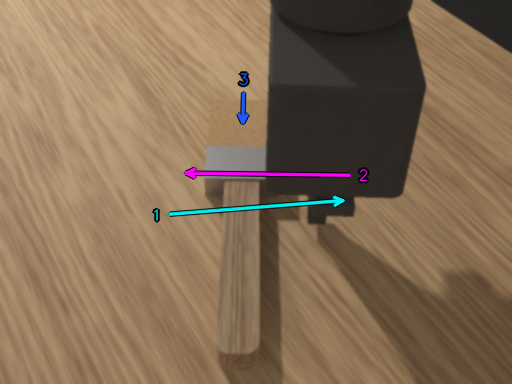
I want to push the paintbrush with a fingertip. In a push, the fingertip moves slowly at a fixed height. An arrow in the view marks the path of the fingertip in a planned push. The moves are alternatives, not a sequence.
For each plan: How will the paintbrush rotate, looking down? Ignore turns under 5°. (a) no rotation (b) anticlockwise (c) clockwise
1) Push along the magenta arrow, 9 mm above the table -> b
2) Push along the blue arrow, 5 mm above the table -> a
